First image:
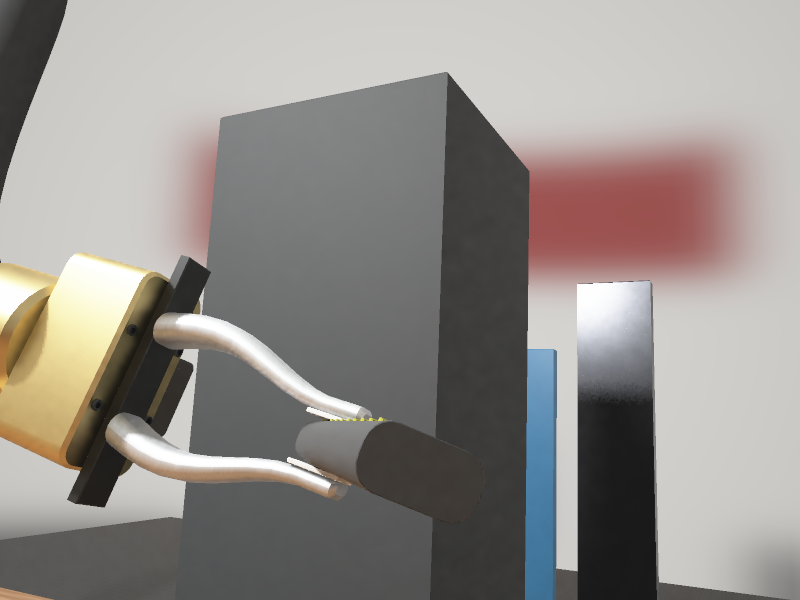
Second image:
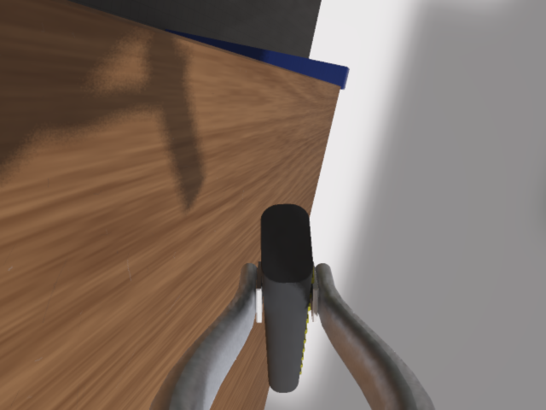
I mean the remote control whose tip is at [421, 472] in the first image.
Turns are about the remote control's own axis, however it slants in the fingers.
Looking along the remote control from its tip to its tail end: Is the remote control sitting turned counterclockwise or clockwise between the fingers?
clockwise

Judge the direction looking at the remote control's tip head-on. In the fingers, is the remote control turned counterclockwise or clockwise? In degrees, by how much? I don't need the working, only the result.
clockwise, 2°

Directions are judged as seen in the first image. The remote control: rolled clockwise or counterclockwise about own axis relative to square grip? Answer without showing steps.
clockwise
